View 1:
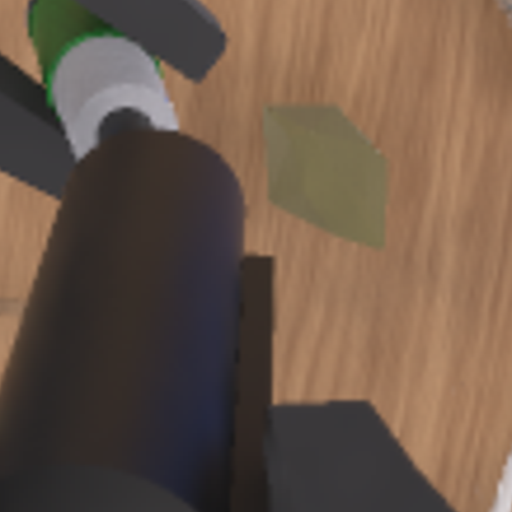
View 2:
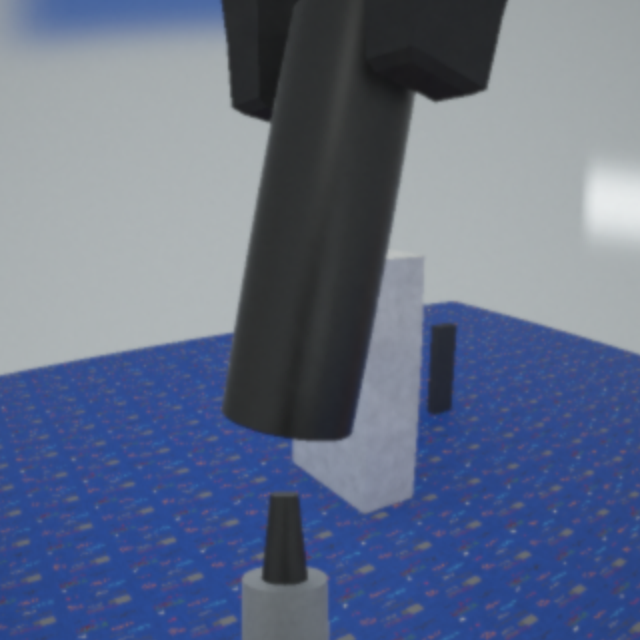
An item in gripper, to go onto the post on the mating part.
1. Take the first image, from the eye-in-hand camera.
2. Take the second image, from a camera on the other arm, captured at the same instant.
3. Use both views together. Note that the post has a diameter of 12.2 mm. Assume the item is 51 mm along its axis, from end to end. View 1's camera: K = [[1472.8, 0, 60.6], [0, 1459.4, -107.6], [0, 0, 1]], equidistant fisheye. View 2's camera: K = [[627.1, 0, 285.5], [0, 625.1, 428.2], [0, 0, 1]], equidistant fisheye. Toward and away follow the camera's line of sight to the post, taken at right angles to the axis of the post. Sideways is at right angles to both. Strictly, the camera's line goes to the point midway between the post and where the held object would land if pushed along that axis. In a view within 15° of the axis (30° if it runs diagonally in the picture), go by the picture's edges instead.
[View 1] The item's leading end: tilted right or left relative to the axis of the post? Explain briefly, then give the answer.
Leading end at (153, 210)
30 mm back along its center line: (120, 387)
If it were straight, that would be at (217, 366)
The difference has a component of 97.4 px left
At about 14.2 px/mm, that's 97.4 / 14.2 = 6.9 mm
Its back end leans asin(6.9 / 30) = 13° that way, so its leading end points right
So: Right

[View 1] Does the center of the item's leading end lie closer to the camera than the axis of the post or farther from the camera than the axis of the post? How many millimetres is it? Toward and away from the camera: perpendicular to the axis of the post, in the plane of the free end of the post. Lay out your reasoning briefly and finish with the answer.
View 1: leading end at (153, 210), post at (141, 173)
View 2: leading end at (286, 422), post at (284, 493)
Let g be the gap along the axis, d the offset away from view 1's camera, and s the offset to the right in view 1
s ≈ -0.3 mm
In view 1 it looks 3.6 mm out along the axis: 0.38 g + 0.93 d = 3.6
In view 2 it looks 8.8 mm out along the axis: 0.98 g + 0.17 d + 0.1 s = 8.8
Solving: g = 9.0 mm, d = 0.2 mm
So: Farther, 0.2 mm
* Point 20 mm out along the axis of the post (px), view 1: (175, 256)
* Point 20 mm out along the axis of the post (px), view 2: (283, 333)
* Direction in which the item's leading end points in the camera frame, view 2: [-0.17, 0.96, 0.24]
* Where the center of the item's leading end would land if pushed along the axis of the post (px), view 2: (286, 493)
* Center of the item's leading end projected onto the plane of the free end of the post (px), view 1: (139, 175)

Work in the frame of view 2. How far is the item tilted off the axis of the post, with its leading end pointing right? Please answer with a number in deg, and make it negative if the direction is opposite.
-10

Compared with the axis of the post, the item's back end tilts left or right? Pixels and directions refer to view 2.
Right
